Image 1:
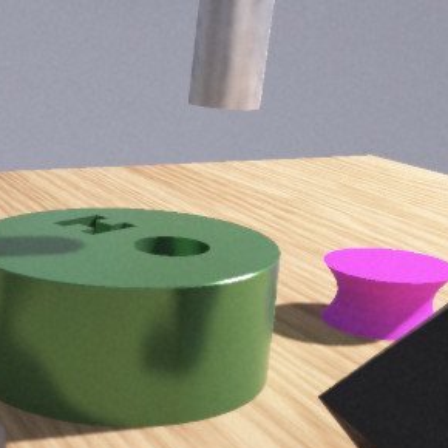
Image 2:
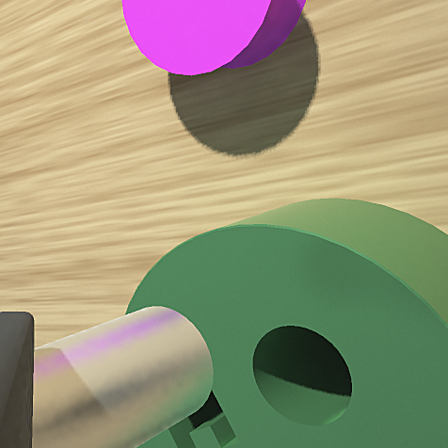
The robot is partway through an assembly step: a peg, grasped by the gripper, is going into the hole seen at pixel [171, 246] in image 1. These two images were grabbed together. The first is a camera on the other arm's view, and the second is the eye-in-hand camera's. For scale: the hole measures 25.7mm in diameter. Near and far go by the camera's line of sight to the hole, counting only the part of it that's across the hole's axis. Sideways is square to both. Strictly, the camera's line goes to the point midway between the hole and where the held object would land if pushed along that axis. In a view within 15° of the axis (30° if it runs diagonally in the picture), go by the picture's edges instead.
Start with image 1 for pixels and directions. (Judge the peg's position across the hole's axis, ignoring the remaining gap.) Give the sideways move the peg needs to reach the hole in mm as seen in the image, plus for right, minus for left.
-13.8 mm

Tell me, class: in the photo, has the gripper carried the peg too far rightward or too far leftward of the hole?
It has carried it too far rightward.

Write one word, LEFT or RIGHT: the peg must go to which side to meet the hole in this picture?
LEFT

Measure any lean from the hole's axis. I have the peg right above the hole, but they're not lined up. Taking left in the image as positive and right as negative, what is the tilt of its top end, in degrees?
-3°

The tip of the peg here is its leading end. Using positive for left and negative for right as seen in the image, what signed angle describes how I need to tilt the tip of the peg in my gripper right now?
-3°

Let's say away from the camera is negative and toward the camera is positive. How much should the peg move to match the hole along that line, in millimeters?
+12.9 mm

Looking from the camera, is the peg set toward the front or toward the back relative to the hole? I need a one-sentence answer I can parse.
It is set toward the back.

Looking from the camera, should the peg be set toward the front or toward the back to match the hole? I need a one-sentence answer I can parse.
It should be set toward the front.
